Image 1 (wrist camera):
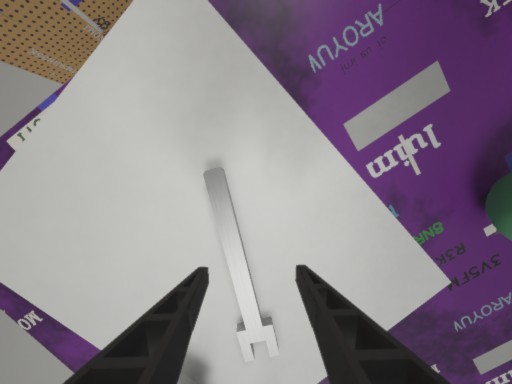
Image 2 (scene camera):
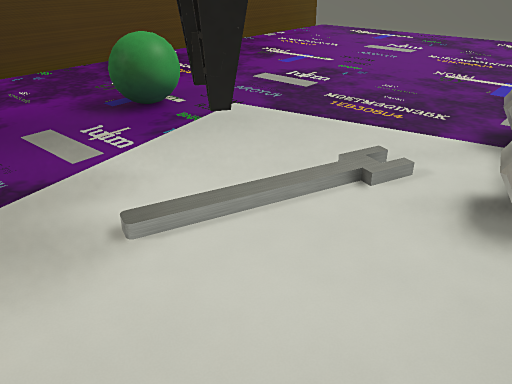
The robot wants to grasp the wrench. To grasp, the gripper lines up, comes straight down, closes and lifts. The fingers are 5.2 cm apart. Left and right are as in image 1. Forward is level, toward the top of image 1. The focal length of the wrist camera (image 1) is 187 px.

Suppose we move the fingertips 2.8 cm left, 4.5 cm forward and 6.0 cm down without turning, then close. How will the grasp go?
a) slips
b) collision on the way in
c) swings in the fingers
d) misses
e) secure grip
c

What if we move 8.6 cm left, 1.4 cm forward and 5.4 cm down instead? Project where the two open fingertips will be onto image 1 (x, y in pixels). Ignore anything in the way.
(120, 221) and (182, 220)

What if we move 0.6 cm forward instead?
(208, 265) and (295, 263)

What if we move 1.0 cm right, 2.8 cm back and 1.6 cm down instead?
(230, 295) and (303, 293)

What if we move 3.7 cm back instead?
(211, 326) and (293, 323)

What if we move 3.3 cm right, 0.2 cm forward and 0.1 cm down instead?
(263, 269) and (348, 267)

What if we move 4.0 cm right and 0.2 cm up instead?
(276, 275) and (362, 273)

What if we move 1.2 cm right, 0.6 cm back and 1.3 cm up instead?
(226, 298) and (322, 296)

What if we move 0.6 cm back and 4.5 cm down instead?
(220, 247) and (282, 245)
